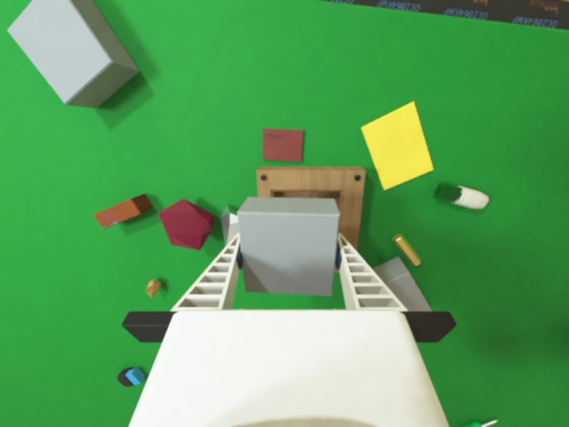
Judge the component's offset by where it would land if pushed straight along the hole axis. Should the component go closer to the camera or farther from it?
Farther

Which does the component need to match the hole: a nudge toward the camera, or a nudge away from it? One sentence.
It needs a nudge away from the camera.

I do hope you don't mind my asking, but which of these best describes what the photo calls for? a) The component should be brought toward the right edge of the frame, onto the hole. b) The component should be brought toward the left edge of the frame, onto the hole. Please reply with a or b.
a

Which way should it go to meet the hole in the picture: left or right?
Right

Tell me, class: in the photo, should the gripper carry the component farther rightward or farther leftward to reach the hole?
It should carry it farther rightward.
